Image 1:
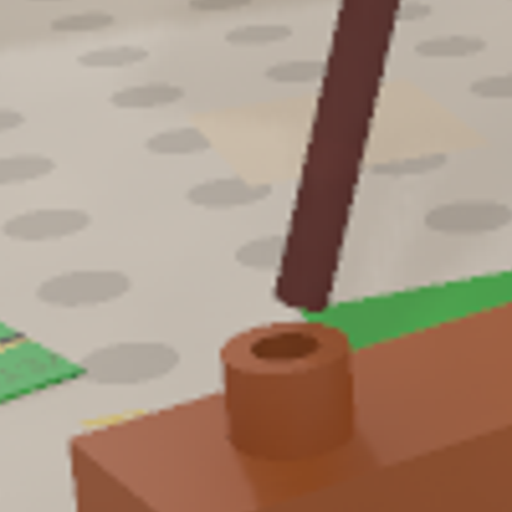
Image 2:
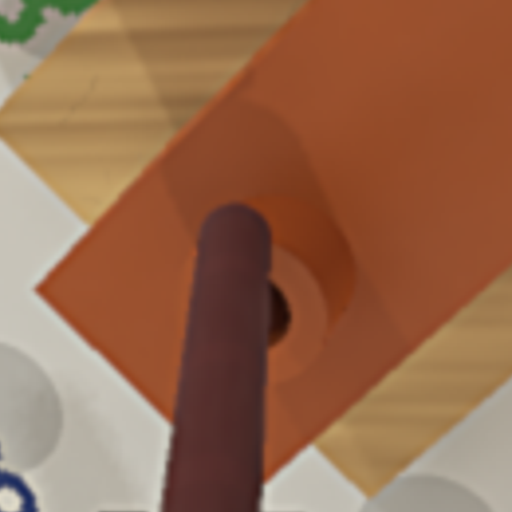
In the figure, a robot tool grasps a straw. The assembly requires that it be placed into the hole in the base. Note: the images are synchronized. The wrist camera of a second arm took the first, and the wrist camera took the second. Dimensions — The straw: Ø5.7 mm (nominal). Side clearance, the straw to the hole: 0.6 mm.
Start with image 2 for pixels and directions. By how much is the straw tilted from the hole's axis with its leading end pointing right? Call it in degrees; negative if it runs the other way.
-15
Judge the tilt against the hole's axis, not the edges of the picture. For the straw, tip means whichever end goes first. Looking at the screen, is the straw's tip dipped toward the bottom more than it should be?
Yes
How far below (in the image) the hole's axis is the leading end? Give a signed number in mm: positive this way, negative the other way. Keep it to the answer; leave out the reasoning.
-7.1
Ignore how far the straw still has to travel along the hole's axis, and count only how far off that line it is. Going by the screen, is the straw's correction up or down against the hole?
The correction is down on the screen.
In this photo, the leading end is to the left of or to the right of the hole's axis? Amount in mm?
left, 0.6 mm
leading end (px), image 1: (300, 300)
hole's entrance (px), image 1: (284, 347)
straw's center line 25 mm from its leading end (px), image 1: (355, 68)
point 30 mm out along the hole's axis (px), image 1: (258, 57)
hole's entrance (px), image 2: (249, 311)
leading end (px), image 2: (235, 238)
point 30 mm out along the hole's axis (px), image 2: (123, 491)
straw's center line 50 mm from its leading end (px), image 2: (213, 480)
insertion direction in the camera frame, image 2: [0.31, -0.29, 0.91]
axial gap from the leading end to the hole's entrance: 2.0 mm
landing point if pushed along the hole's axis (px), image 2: (242, 228)
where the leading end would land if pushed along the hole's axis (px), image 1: (302, 318)
